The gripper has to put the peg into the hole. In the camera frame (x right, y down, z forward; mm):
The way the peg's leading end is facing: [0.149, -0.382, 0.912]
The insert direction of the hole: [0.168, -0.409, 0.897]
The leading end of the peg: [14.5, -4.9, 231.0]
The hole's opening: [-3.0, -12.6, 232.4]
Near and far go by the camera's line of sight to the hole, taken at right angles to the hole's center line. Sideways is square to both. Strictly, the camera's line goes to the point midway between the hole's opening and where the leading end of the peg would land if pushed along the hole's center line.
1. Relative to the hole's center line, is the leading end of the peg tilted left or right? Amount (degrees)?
0°

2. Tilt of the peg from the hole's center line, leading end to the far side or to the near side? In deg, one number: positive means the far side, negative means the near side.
2

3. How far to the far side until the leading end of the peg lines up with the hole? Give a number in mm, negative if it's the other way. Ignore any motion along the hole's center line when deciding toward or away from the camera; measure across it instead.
-0.3

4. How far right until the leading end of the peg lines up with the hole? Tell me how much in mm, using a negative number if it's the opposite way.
-19.1
